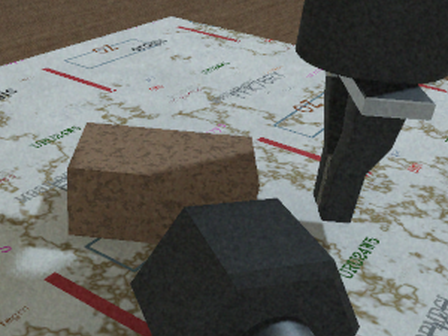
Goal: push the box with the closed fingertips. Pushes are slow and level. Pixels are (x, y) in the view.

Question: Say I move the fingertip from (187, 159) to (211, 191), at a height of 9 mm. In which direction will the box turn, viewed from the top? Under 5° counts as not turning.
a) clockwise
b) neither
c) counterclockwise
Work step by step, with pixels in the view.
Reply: In the view, it goes mostly down.
The center of mass is at (162, 184). Projected to the push's height, it's at (161, 197).
The push's line passes right of the center of mass.
Pushing down, right of the center of mass, turns it clockwise.
Answer: a
